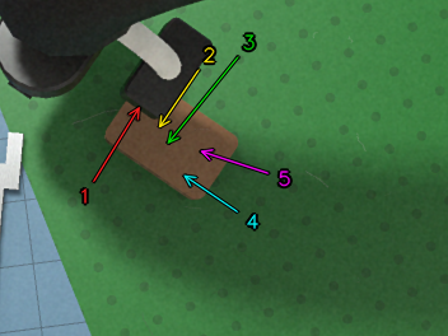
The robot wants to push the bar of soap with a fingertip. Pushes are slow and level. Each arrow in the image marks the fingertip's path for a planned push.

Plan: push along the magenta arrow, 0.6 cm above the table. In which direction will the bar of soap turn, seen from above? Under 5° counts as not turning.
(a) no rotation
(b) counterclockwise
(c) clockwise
a
